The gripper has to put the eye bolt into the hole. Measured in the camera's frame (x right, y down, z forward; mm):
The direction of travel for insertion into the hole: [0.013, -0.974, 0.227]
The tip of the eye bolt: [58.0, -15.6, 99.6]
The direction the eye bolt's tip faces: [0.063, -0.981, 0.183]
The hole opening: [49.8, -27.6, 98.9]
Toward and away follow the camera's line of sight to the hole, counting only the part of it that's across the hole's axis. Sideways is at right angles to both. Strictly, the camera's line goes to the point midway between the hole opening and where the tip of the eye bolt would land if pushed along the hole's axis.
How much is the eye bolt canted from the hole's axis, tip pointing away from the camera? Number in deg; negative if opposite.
-0.8
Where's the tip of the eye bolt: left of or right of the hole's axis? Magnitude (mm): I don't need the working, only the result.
5.5 mm right
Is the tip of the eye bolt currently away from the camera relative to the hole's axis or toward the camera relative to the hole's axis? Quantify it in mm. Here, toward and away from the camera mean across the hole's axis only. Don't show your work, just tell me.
7.1 mm away
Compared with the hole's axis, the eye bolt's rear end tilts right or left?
left
